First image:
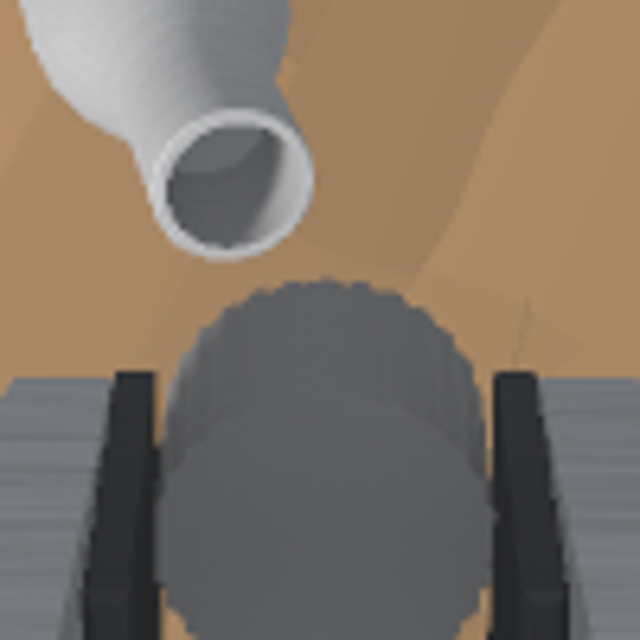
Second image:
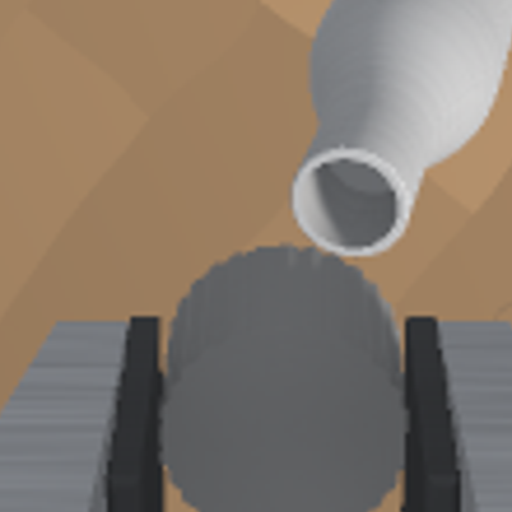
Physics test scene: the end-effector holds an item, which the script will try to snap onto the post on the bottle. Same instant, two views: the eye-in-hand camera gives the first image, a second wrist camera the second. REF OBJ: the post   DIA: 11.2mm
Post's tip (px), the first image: (234,186)
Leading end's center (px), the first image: (324,420)
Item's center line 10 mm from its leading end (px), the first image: (324,524)
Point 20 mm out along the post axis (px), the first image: (297,336)
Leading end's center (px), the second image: (284,347)
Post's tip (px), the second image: (348,204)
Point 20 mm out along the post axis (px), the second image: (303,316)
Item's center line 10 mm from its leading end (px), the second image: (284,423)
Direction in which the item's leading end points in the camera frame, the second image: [0.00, -0.30, 0.95]
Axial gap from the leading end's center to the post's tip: 27.1 mm
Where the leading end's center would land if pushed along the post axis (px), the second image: (348,190)
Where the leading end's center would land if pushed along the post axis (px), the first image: (235,205)

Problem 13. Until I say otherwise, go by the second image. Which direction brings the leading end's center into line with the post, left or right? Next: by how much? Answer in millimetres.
Right, 0.5 mm

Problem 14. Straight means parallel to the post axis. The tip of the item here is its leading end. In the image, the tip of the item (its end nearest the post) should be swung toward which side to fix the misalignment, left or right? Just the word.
right

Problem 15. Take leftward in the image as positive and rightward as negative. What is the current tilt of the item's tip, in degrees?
12°

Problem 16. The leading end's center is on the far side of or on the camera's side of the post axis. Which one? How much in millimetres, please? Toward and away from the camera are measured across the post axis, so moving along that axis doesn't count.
Camera's side, 1.3 mm

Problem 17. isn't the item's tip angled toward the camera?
no

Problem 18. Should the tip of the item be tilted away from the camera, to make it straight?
No

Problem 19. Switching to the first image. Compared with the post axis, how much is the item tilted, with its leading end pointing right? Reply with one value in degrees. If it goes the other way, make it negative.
12

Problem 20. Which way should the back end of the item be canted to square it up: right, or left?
It should be canted right.
